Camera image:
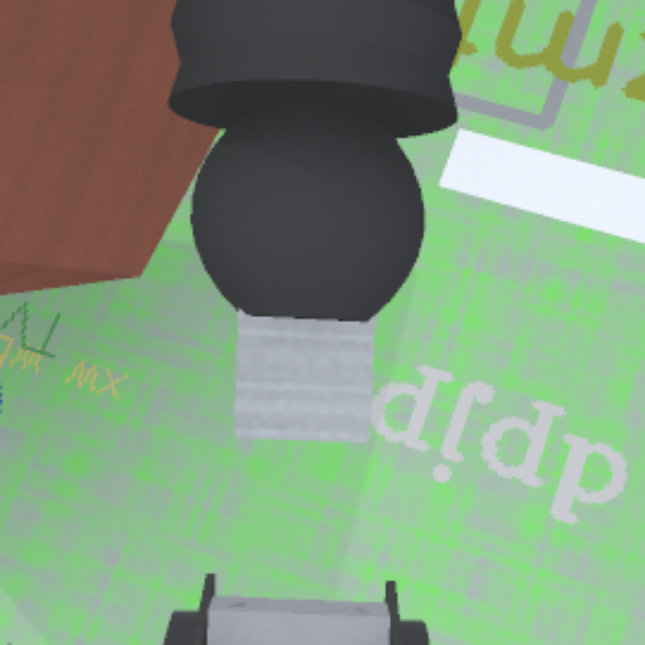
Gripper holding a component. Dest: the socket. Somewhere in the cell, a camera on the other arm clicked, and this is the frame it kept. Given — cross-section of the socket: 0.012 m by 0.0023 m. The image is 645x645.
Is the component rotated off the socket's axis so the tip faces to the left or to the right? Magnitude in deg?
0°
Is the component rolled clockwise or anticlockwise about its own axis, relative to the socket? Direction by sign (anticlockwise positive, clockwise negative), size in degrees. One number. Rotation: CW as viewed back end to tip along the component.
13
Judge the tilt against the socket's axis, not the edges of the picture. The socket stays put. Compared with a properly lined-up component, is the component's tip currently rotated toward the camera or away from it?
The tip is rotated 4° toward the camera.
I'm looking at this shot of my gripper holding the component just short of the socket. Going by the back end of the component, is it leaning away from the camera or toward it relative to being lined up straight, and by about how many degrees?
Away from the camera, 4°
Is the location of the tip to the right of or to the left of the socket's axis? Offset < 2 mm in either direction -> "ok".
ok
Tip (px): (299, 439)
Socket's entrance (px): (299, 606)
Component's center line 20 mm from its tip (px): (310, 191)
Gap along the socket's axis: 14 mm
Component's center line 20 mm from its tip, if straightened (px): (311, 189)
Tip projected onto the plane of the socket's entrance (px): (292, 607)
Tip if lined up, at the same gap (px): (307, 439)
